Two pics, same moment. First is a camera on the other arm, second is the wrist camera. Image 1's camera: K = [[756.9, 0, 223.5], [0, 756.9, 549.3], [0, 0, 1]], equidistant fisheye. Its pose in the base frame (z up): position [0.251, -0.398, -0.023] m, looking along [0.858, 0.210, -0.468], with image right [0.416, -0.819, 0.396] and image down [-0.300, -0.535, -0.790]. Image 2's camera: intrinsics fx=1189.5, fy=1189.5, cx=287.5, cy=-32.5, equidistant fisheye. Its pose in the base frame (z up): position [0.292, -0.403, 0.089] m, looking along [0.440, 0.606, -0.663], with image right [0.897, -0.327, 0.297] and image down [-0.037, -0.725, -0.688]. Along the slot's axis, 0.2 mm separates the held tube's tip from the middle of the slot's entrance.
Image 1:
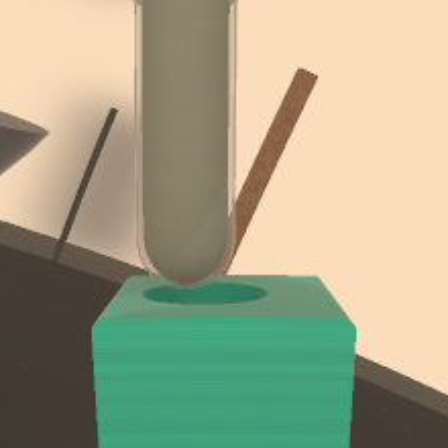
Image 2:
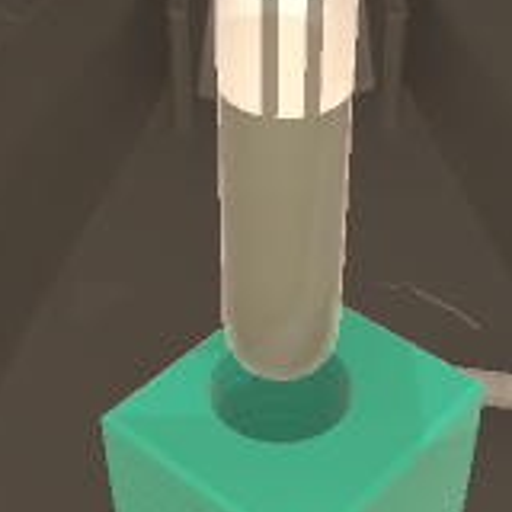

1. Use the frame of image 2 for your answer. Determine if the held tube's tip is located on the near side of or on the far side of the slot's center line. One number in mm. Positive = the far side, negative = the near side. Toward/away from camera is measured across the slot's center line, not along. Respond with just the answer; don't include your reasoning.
4.6
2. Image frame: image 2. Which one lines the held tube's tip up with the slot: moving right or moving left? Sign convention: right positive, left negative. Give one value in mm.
0.0
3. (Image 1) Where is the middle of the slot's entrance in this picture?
(204, 292)
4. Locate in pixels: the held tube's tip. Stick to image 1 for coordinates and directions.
(185, 287)
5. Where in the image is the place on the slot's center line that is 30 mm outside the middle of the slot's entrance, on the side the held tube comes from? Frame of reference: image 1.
(203, 91)
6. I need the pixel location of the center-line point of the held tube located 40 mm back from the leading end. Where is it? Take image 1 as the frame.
(185, 28)
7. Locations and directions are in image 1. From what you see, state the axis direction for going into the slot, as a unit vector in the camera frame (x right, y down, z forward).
[0.00, 0.87, 0.50]
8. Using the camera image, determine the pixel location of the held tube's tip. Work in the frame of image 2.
(280, 361)
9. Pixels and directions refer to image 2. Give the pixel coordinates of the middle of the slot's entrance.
(280, 387)
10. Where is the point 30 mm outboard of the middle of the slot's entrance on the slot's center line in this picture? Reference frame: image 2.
(281, 208)
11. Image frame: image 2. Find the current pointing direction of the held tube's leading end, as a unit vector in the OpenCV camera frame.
[-0.01, 0.89, 0.47]
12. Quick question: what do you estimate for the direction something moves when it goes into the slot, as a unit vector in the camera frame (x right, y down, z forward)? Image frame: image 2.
[-0.01, 0.89, 0.46]
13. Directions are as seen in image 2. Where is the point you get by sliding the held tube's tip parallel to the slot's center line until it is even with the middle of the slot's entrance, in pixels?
(280, 362)
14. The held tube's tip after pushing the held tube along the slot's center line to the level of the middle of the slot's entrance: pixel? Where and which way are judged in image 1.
(185, 288)
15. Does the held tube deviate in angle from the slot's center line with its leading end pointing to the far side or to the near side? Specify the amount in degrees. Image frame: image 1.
0°
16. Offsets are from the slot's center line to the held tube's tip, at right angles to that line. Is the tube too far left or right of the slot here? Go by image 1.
left
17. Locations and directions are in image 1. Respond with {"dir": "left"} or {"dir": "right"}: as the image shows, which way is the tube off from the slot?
{"dir": "left"}
